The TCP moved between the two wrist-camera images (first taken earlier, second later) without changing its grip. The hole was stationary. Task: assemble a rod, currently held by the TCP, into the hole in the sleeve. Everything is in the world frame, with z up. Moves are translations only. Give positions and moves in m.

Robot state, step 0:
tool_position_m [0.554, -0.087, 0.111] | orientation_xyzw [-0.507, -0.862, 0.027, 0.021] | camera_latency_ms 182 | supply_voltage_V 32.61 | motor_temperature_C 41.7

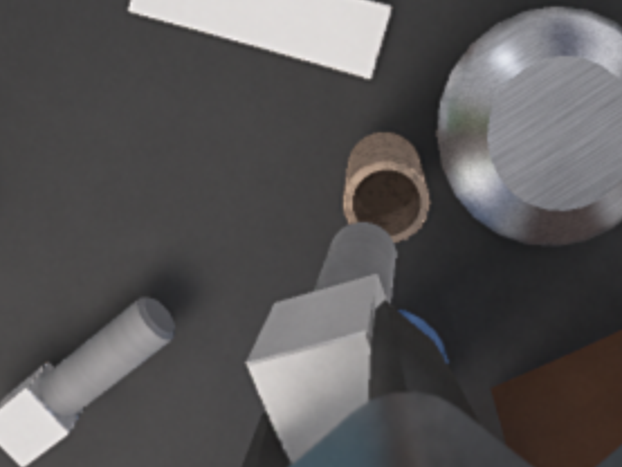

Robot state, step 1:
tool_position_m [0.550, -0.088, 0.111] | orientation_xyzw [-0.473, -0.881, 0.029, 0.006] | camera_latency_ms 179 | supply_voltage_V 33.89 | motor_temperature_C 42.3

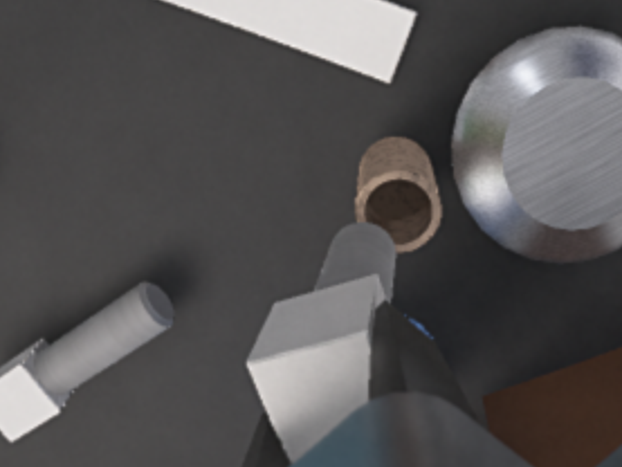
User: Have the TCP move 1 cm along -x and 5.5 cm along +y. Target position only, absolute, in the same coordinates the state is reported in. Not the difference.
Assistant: [0.540, -0.033, 0.111]
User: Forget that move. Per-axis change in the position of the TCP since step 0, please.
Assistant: [-0.004, -0.001, 0.000]
